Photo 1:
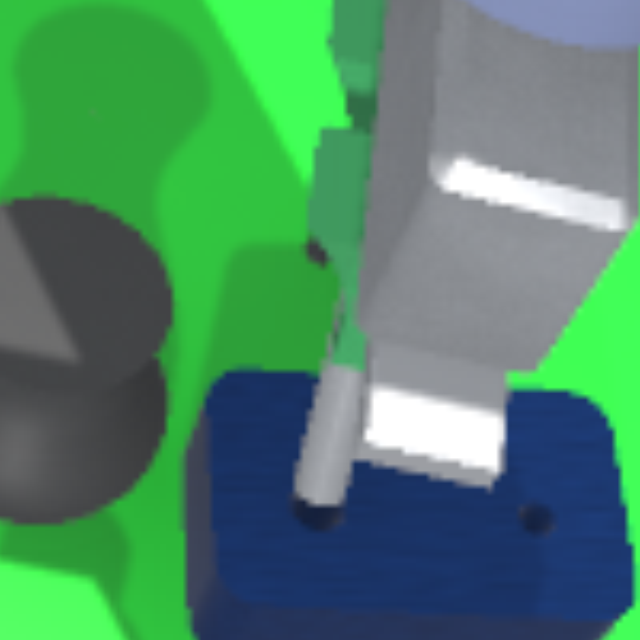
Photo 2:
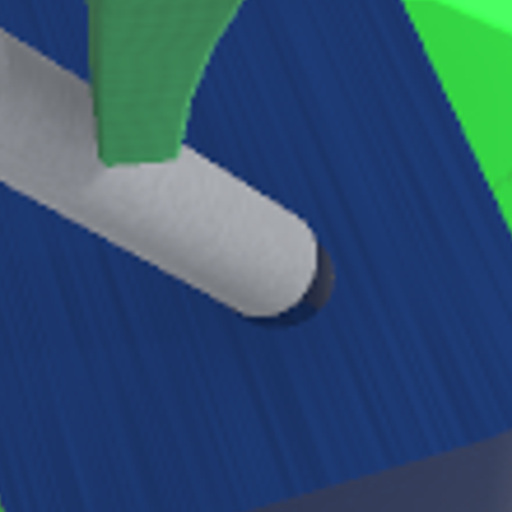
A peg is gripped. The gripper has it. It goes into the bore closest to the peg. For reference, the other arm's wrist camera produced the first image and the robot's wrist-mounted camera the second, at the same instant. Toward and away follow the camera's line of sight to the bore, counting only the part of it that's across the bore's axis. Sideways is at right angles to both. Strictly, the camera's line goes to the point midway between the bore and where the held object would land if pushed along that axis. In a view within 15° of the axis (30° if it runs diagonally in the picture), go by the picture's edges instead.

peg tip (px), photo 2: (267, 263)
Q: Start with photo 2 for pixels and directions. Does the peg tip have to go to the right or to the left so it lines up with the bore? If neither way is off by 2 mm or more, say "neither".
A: neither
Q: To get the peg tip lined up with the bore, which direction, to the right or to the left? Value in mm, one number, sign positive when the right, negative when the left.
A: +0.5
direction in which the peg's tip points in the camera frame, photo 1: [-0.10, 0.87, 0.48]
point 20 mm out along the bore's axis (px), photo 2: (267, 148)
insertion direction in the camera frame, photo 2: [0.17, 0.53, 0.83]
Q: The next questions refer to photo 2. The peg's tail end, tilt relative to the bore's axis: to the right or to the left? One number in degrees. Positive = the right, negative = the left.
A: -29
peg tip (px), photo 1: (318, 491)
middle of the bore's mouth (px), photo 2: (275, 276)
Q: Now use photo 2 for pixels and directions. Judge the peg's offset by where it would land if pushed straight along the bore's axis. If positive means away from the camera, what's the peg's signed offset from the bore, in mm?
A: -0.8 mm
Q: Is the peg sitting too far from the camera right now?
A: No
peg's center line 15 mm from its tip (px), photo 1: (338, 411)
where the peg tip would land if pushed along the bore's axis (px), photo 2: (269, 285)
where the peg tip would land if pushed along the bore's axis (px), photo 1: (312, 502)
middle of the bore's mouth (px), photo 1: (316, 506)
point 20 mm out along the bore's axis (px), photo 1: (348, 445)
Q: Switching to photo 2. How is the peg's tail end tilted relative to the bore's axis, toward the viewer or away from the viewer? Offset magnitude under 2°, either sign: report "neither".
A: toward
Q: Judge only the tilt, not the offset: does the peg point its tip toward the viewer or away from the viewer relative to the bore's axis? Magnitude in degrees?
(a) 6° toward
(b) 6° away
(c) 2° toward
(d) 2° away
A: b
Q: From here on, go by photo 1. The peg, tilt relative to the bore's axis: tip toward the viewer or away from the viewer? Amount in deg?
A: 27° toward
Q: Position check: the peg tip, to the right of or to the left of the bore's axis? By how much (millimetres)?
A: 0.9 mm left
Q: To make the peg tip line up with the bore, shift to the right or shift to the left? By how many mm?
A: 0.9 mm right
